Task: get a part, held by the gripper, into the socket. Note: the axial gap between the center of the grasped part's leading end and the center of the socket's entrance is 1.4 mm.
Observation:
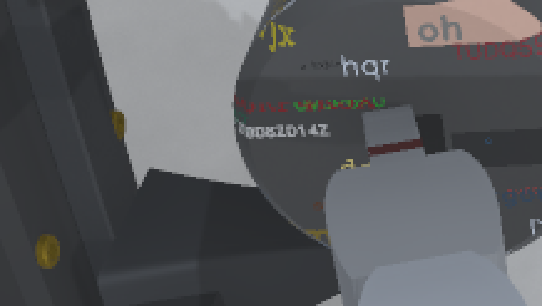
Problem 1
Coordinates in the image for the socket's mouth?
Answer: (417, 137)
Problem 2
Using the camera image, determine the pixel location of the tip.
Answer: (389, 130)
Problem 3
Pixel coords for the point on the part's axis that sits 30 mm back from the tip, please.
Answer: (418, 249)
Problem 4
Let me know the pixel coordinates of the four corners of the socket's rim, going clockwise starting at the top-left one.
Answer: (387, 116), (441, 114), (447, 157), (394, 160)
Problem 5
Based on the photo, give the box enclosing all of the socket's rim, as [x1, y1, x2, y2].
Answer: [387, 114, 447, 160]
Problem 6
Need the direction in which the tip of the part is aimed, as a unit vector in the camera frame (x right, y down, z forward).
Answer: [-0.15, -0.27, 0.95]
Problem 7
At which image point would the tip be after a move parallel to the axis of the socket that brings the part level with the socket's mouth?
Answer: (390, 124)
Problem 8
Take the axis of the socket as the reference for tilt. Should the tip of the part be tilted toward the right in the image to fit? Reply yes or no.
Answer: yes
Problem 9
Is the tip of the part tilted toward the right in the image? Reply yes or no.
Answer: no
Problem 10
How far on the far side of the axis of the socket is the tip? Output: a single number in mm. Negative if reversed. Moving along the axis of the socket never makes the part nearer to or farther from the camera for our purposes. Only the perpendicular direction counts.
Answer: -1.2
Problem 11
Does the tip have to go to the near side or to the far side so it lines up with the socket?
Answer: far side
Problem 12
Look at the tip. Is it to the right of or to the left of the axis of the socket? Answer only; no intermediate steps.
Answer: left
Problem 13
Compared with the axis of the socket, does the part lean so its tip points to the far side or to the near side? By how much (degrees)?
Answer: far side, 14°
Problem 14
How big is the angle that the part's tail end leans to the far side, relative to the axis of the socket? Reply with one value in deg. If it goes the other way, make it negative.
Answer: -14
